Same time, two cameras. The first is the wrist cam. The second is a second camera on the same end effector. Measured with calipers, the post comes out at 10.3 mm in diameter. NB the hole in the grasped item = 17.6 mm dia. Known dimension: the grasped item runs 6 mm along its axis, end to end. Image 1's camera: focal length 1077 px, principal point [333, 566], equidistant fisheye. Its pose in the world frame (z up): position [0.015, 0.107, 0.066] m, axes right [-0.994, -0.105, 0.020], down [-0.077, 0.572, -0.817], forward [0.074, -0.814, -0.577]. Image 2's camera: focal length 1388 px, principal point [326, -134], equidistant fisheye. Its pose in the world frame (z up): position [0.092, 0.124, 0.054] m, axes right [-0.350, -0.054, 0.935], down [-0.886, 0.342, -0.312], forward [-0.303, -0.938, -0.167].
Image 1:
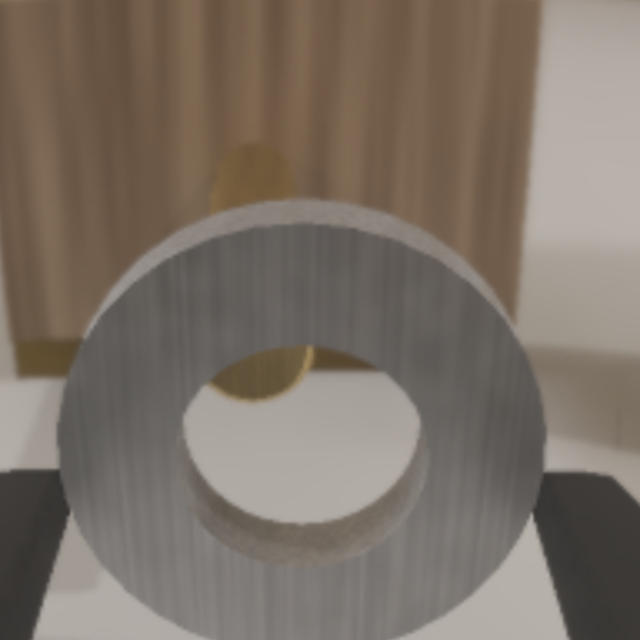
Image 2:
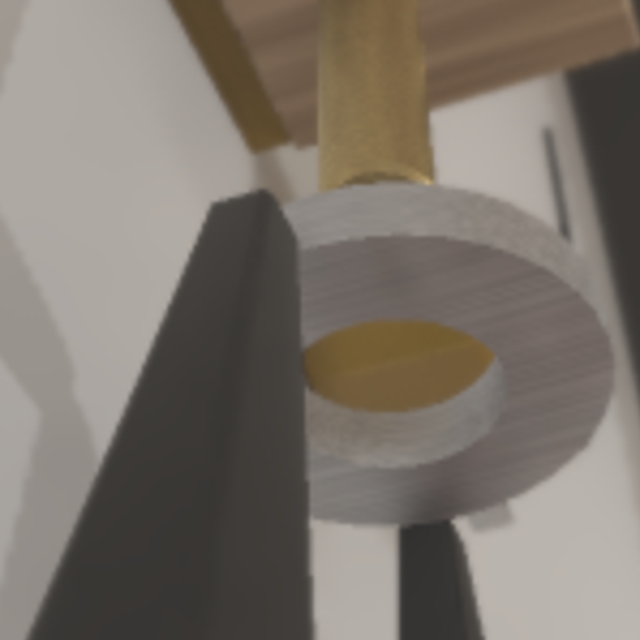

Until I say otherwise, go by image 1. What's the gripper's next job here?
Tilt the grasped item's back end 2° to the right, pivoting on its leading end. Shift the grasped item 3.6 mm to the left. Then guide it straight on.
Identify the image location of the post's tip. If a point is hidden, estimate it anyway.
[252, 351]
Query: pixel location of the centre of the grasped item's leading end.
[301, 423]
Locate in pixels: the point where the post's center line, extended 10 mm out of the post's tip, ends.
[252, 405]
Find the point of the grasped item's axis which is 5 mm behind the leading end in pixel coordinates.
[301, 455]
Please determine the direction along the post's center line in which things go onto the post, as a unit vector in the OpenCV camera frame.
[-0.06, -0.58, 0.81]
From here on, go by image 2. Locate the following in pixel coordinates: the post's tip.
[378, 211]
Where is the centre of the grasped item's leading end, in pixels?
[391, 342]
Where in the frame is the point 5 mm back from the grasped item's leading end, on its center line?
[393, 387]
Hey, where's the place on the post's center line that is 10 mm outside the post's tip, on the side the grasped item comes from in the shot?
[383, 296]
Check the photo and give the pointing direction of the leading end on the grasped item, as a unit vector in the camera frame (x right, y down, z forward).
[0.00, -0.45, 0.89]
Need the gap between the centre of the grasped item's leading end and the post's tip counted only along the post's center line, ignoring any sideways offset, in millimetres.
11.7 mm
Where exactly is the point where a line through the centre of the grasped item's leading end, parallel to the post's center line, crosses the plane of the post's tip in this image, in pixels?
[385, 241]
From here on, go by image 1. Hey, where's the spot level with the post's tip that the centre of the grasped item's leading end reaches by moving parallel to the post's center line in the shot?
[296, 358]
